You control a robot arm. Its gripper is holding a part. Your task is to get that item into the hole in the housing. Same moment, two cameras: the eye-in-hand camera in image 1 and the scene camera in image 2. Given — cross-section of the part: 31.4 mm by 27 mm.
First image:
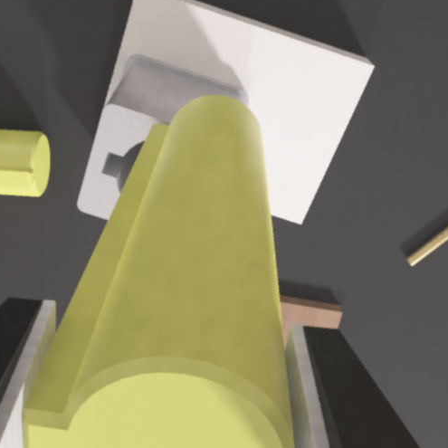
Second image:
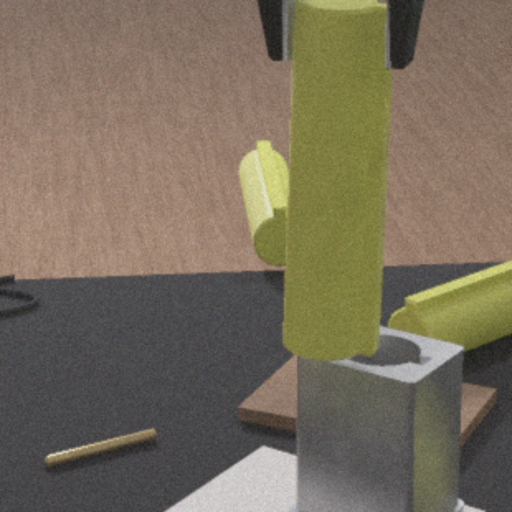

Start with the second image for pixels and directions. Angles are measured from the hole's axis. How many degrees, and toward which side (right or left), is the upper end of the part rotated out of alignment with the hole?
2° to the right
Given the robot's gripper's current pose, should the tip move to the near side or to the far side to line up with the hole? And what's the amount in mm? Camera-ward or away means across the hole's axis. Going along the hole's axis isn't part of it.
11.4 mm to the far side
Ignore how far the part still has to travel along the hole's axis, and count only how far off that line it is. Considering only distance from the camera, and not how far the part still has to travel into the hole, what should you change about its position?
Move it farther from the camera
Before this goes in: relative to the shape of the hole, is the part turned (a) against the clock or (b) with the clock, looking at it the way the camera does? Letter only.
a
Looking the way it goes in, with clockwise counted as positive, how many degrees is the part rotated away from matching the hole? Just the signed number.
-13
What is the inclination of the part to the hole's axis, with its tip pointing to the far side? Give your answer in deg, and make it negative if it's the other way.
+1
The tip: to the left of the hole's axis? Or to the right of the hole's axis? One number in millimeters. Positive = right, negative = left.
-18.9
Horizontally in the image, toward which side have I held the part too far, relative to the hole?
The left.
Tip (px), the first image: [214, 140]
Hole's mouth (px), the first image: [161, 180]
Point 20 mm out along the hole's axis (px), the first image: [154, 208]
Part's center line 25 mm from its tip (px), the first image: [210, 171]
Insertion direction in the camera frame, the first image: [0.09, -0.42, 0.90]
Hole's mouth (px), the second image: [380, 350]
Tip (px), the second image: [323, 345]
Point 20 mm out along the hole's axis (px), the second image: [381, 294]
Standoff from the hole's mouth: 5.8 mm
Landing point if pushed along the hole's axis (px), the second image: [323, 362]
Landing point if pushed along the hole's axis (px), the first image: [214, 134]
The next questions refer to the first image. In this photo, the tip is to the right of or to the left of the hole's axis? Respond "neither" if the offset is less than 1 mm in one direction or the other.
Right
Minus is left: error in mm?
14.0 mm
